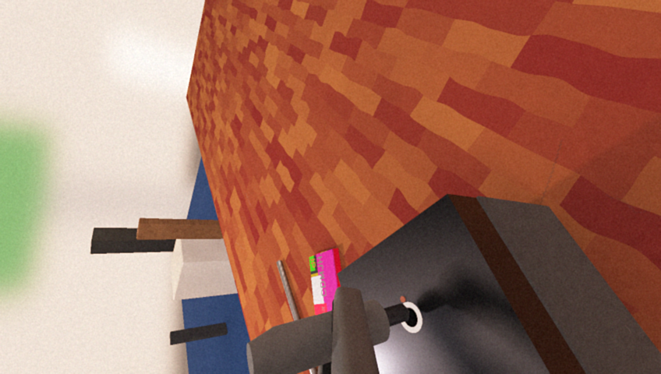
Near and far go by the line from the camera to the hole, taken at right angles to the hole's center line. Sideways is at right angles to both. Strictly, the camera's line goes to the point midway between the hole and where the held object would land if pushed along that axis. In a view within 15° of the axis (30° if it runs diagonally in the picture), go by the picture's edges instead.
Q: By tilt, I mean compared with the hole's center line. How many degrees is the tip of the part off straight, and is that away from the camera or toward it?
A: 11°, toward the camera

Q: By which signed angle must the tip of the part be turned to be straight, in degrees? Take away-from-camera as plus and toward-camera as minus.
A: +11°

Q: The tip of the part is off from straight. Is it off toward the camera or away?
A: toward

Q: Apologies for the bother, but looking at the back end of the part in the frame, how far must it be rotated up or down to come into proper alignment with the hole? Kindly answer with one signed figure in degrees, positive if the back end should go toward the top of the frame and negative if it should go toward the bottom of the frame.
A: +4°

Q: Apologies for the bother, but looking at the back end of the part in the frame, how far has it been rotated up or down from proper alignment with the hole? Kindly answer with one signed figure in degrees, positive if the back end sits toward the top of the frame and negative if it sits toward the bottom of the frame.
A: -4°

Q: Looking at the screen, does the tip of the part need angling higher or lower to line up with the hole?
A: Lower

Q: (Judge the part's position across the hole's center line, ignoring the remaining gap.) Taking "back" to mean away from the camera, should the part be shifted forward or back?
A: back

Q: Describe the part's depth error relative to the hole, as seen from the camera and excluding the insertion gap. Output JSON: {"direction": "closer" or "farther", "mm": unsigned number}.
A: {"direction": "closer", "mm": 1.6}

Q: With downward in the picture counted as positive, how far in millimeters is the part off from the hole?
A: -1.9 mm

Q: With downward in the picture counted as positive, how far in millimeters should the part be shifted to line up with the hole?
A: +1.9 mm

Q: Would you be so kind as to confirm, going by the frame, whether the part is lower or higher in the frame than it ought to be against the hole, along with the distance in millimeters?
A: Higher, 1.9 mm
